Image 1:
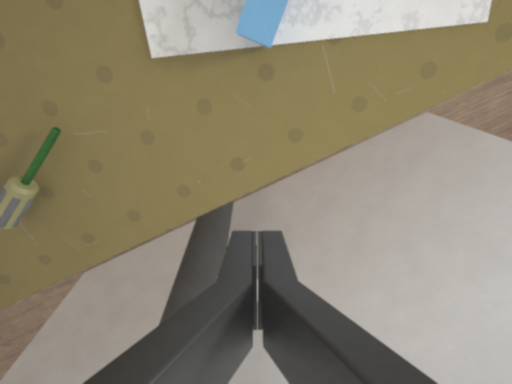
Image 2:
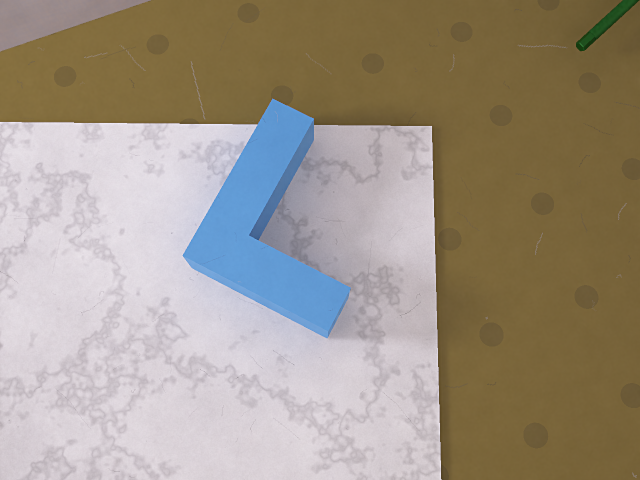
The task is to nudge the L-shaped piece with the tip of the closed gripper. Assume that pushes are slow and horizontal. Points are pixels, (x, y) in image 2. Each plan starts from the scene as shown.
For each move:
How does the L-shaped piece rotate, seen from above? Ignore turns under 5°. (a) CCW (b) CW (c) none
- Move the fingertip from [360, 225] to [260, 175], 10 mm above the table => a
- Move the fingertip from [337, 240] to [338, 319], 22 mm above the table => b
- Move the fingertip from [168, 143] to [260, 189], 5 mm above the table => b
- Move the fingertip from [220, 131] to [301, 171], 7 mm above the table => b
